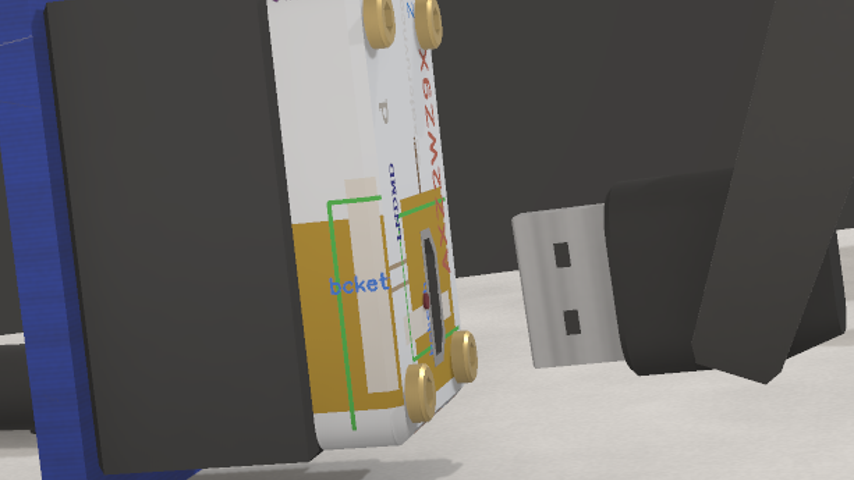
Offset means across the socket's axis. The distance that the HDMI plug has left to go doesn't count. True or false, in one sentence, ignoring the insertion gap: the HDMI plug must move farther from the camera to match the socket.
True, it must move farther from the camera.

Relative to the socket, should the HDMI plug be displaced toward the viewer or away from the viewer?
Away from the viewer

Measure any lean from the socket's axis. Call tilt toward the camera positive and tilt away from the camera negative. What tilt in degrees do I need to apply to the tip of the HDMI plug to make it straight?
+6°

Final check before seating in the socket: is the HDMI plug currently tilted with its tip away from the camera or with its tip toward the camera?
It is tilted with its tip 6° away from the camera.

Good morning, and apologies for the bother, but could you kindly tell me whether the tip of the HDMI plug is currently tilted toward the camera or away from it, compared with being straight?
Away
